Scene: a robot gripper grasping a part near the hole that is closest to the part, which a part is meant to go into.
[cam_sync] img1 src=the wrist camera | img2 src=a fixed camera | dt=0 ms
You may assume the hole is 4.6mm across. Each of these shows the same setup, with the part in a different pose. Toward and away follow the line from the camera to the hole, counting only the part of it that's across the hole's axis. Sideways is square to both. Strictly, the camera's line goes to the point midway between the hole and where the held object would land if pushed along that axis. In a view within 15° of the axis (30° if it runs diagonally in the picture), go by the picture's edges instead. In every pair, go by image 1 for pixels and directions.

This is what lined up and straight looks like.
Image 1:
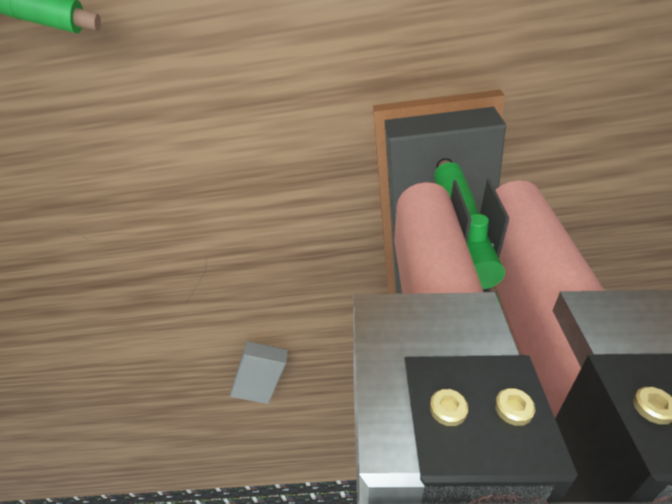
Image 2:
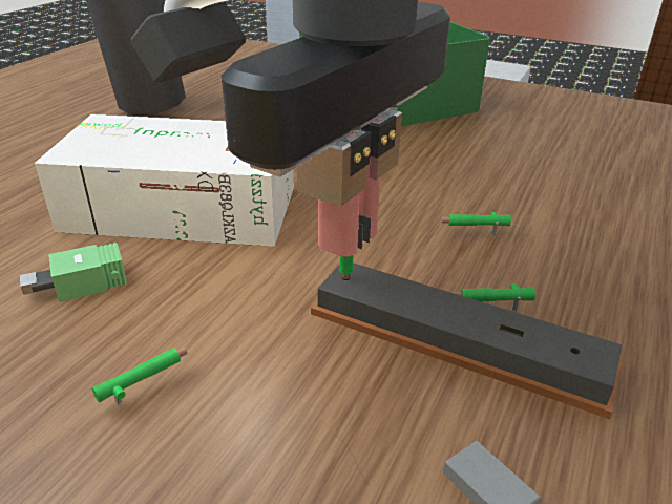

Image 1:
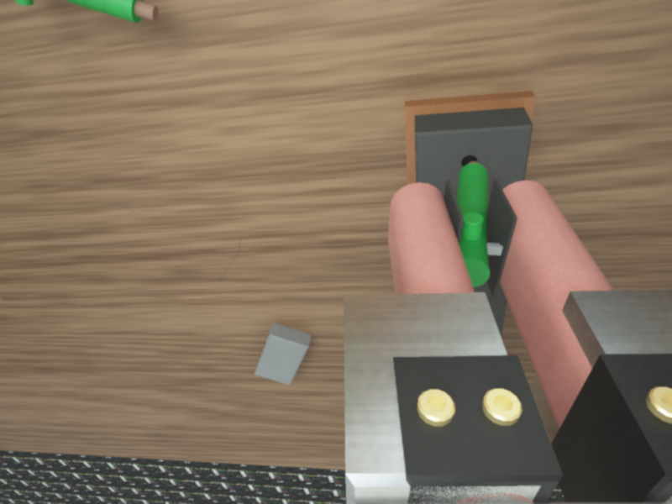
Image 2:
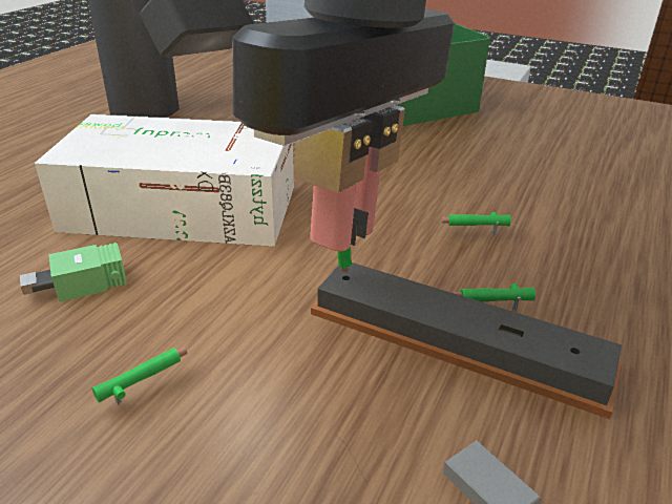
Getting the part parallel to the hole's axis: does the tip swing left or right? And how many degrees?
Left, 6.5°
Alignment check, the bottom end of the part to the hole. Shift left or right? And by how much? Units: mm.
Left, 1 mm
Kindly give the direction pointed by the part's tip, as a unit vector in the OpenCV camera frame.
[0.25, -0.61, 0.75]
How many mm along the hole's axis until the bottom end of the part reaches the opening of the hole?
5 mm

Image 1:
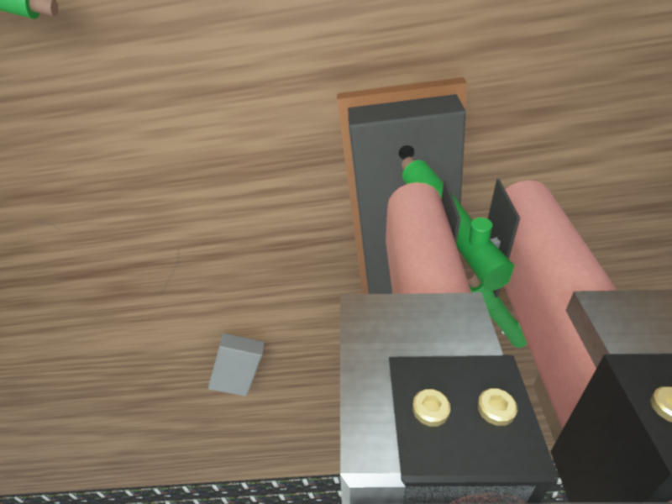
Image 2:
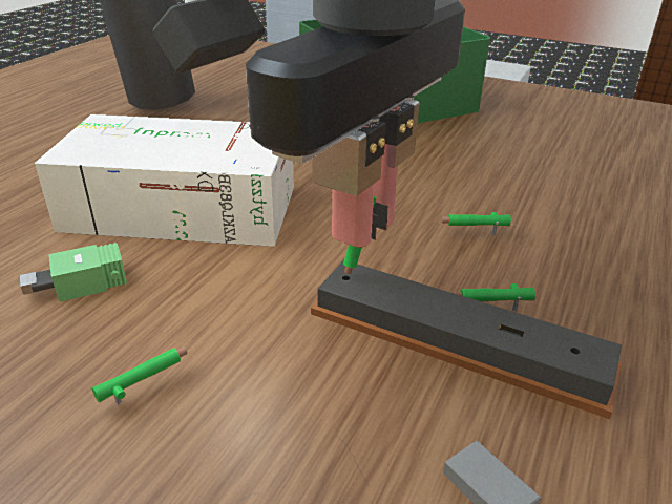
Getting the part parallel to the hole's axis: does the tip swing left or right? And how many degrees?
Right, 16.0°
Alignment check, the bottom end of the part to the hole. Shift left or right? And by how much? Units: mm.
0 mm
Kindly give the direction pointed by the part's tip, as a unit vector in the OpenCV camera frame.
[-0.31, -0.65, 0.69]
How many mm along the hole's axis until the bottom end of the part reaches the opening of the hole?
4 mm

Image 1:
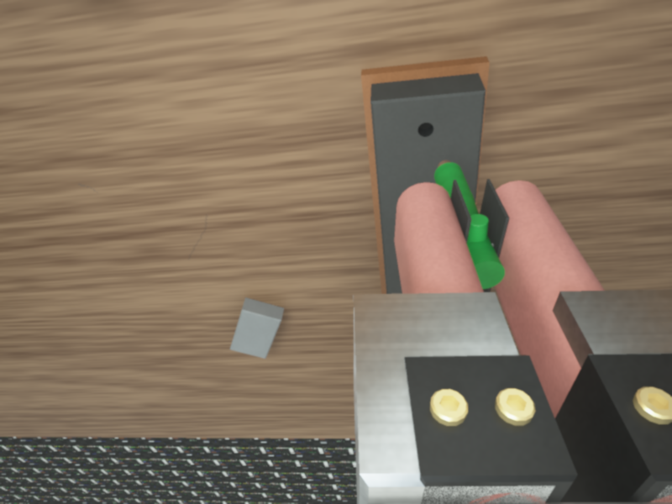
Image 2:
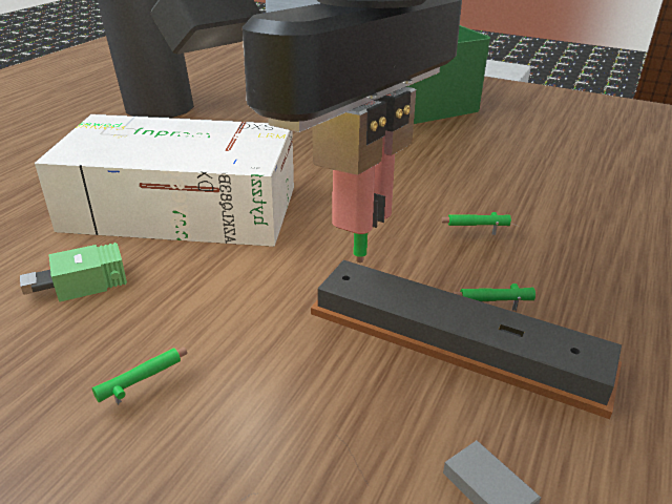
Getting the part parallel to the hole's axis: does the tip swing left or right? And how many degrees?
Right, 4.7°
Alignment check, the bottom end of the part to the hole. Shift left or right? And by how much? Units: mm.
Left, 4 mm
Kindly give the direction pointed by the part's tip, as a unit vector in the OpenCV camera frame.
[0.01, -0.63, 0.77]
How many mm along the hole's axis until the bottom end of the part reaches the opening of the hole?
11 mm

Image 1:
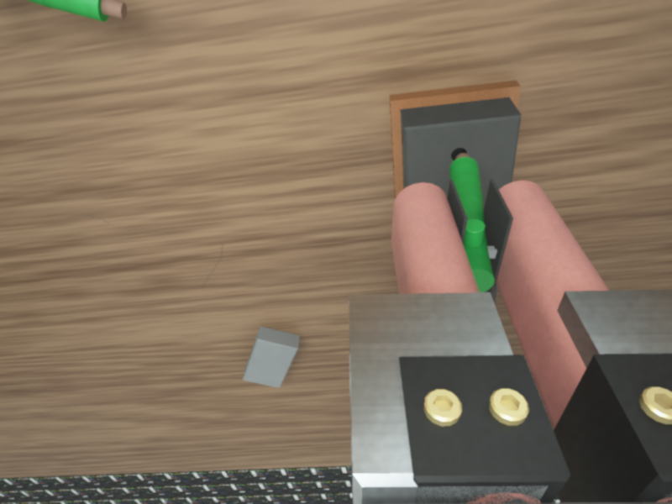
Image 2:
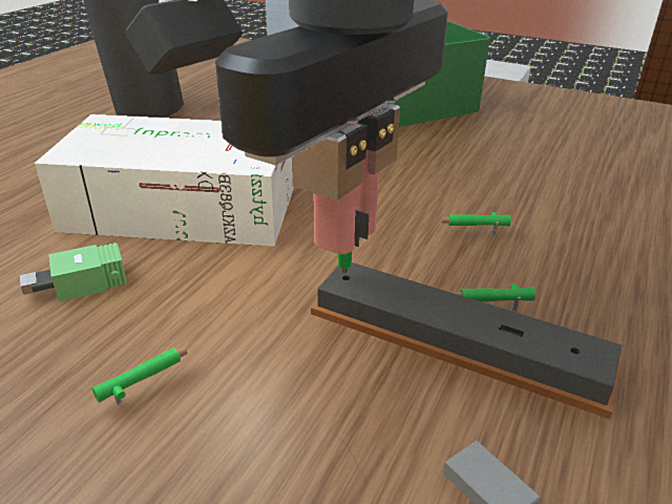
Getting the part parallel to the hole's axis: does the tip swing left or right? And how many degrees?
Left, 7.8°
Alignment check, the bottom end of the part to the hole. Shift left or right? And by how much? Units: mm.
Left, 1 mm
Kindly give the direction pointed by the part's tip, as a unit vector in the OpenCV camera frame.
[0.15, -0.70, 0.70]
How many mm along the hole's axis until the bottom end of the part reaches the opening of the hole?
5 mm
